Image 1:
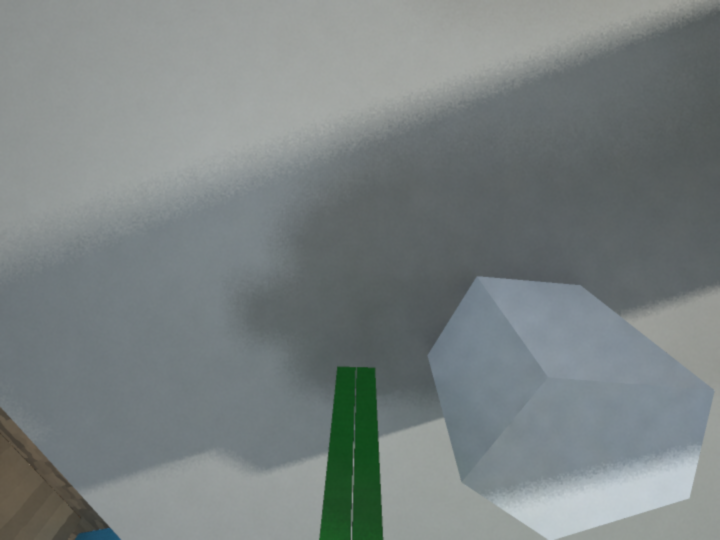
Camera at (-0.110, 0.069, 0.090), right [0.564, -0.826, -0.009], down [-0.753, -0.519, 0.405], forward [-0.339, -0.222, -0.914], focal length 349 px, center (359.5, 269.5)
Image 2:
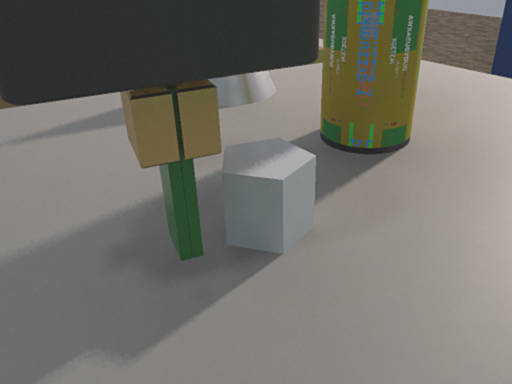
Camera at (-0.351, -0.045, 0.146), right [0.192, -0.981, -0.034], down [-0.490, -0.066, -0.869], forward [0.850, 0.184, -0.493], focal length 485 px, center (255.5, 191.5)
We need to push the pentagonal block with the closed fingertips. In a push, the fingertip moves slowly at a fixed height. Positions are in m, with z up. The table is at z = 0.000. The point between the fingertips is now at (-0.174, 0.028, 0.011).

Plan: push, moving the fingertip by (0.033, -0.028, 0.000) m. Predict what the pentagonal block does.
It slides along with almost no turn.
